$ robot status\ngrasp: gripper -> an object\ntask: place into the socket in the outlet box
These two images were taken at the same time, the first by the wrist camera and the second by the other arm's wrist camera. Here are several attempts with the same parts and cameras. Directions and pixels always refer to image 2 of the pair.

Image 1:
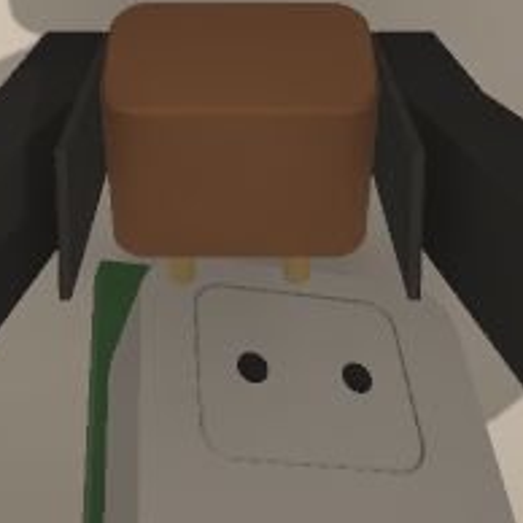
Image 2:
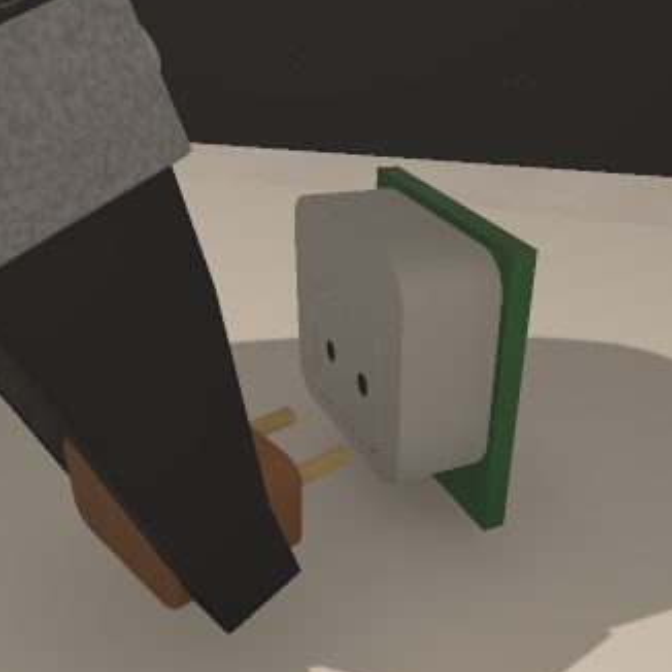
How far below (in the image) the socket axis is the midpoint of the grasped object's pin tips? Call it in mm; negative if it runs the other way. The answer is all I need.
13.9

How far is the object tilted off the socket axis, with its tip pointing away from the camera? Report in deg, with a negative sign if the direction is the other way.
14

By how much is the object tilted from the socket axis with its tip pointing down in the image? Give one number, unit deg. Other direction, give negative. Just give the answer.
-10
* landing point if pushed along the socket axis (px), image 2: [372, 421]
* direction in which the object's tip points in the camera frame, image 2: [0.67, -0.38, 0.64]
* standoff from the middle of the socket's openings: 13.8 mm

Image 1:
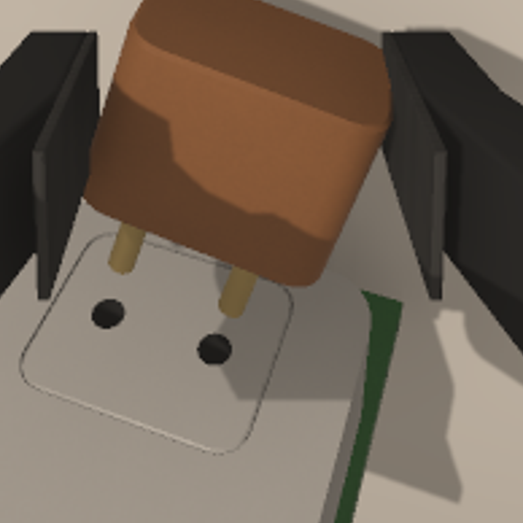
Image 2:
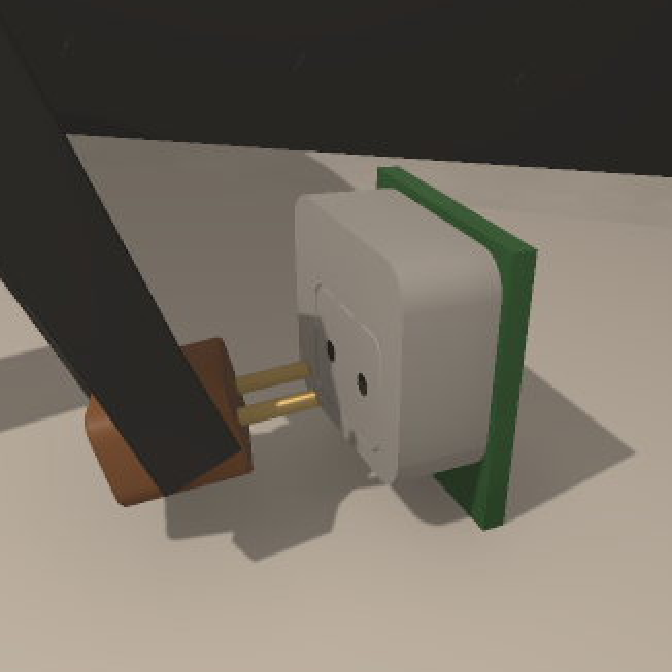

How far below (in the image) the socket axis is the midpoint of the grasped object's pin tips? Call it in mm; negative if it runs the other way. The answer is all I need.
2.0

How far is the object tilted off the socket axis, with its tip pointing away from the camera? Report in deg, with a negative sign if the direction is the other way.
-19

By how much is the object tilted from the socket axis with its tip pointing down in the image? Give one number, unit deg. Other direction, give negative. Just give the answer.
-4
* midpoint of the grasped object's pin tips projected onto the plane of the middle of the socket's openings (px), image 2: [343, 376]
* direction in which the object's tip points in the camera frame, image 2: [0.95, -0.27, 0.16]
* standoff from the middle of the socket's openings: 7.8 mm

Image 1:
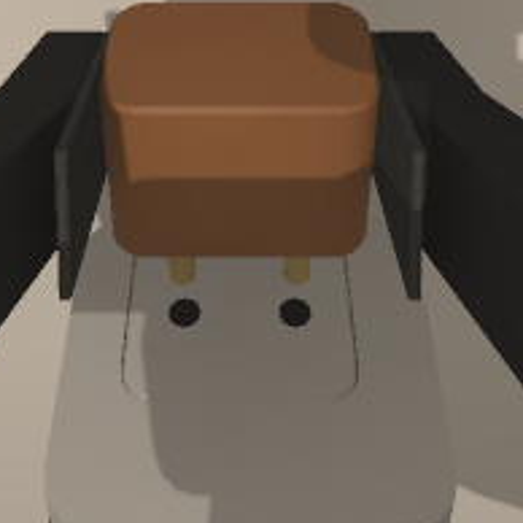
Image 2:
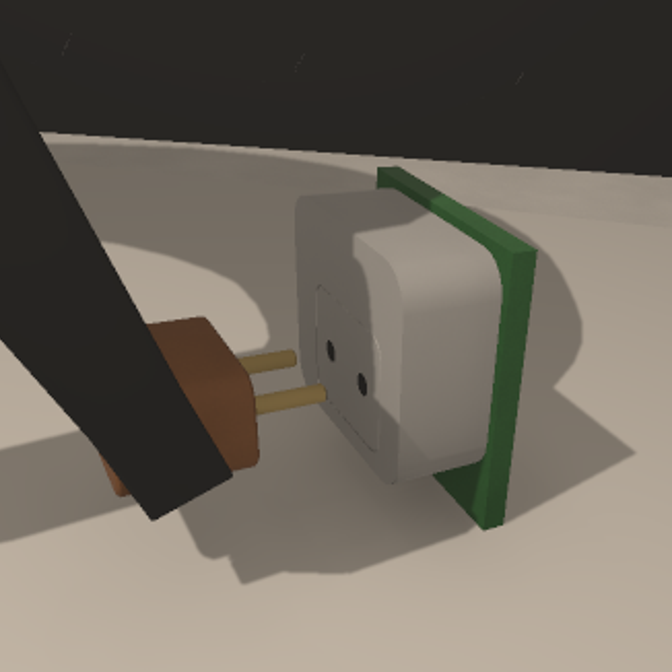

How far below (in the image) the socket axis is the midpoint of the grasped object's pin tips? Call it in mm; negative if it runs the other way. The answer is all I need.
0.0

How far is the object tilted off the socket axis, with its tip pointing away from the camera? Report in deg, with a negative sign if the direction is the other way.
0

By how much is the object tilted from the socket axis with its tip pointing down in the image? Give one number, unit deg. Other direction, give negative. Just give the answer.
0
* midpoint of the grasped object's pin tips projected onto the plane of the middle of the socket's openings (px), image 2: [346, 367]
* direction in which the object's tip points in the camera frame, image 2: [0.85, -0.23, 0.47]
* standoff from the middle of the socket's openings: 9.6 mm

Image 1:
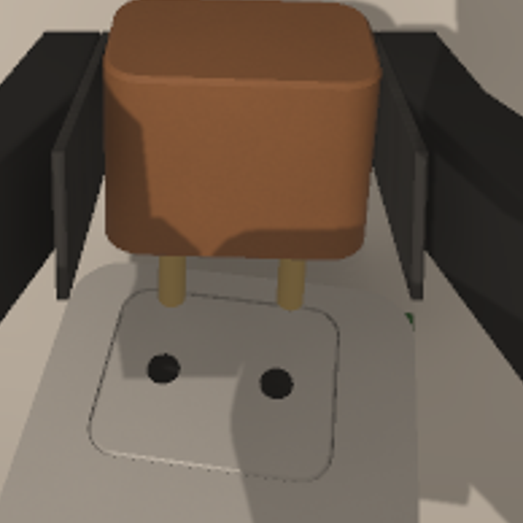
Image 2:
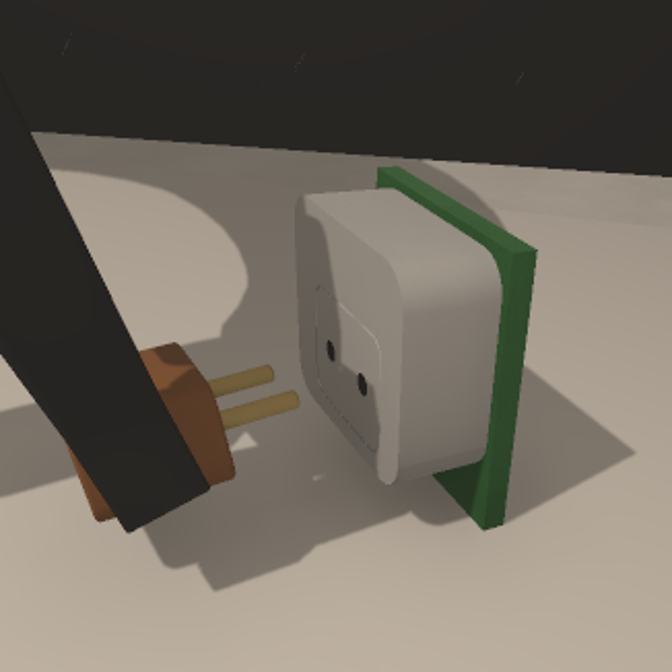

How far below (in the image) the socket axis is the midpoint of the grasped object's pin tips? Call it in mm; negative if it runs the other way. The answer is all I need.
1.4

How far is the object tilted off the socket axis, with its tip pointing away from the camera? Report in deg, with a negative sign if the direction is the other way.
-4

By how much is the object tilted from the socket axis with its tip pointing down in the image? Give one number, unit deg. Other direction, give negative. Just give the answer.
-5
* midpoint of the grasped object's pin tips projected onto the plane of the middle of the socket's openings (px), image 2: [343, 373]
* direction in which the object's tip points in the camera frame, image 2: [0.86, -0.32, 0.39]
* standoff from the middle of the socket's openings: 15.3 mm

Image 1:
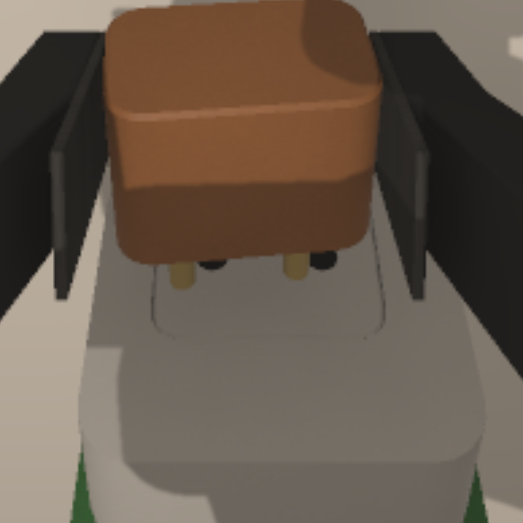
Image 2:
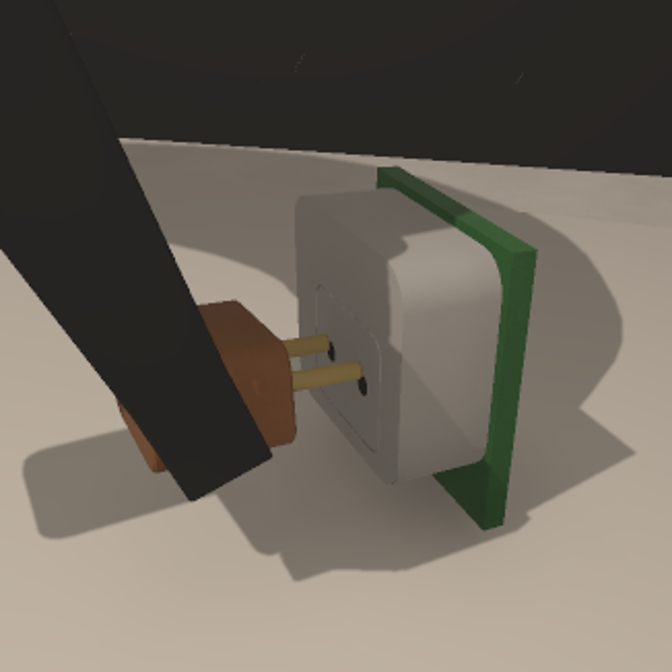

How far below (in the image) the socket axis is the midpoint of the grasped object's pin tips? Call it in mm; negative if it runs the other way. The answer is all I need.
-3.0

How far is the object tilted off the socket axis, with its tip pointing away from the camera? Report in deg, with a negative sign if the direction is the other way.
0

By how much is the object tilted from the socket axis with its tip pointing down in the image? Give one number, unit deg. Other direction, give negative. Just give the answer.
0
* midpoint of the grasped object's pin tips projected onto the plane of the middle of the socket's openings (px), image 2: [354, 353]
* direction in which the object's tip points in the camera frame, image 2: [0.85, -0.23, 0.47]
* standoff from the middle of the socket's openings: 2.8 mm

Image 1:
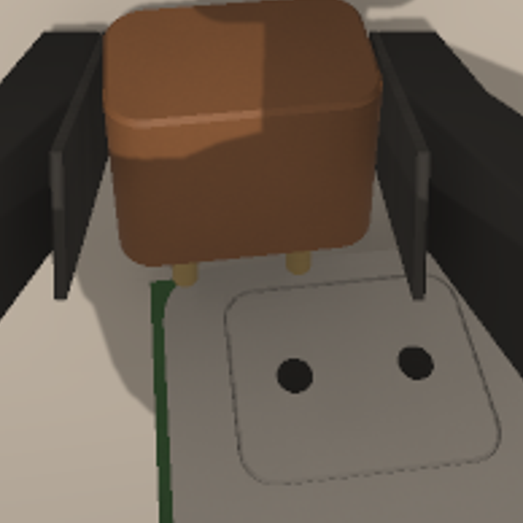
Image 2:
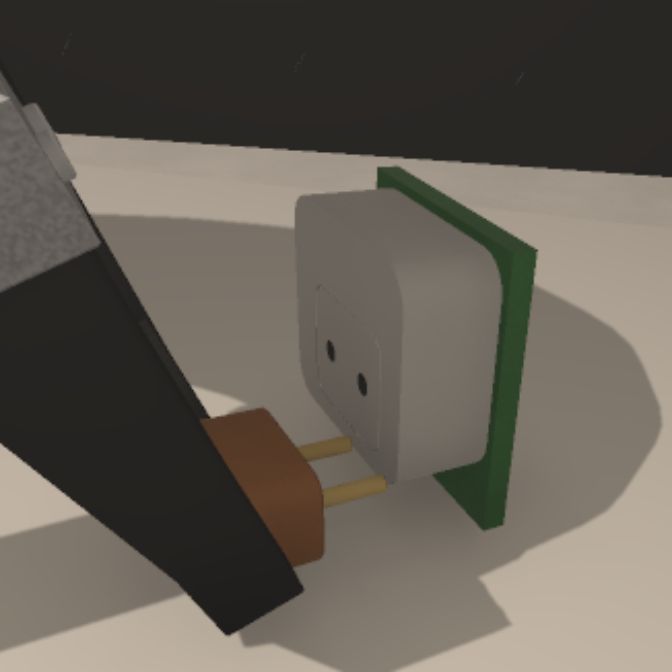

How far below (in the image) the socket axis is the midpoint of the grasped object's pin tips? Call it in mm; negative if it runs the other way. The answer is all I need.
23.6

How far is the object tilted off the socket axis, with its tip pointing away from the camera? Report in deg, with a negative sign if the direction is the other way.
1

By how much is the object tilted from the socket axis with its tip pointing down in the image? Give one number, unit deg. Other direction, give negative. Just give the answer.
0
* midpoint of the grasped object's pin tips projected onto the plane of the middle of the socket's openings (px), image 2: [372, 460]
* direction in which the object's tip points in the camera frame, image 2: [0.84, -0.23, 0.48]
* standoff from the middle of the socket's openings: 1.5 mm
